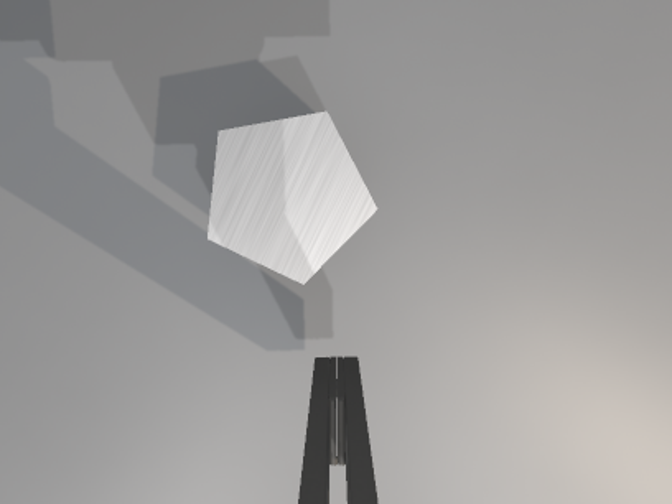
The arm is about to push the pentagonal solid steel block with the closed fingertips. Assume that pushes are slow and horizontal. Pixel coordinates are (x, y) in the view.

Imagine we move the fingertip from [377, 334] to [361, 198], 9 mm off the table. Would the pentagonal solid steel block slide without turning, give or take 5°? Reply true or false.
false
